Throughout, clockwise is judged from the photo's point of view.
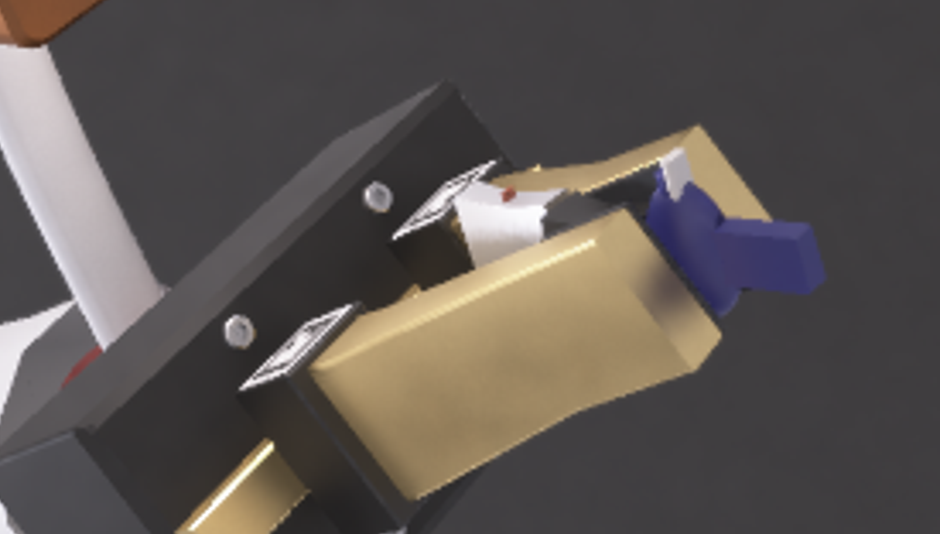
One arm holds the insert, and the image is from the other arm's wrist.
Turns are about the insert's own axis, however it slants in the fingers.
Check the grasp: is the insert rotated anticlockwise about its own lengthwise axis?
No
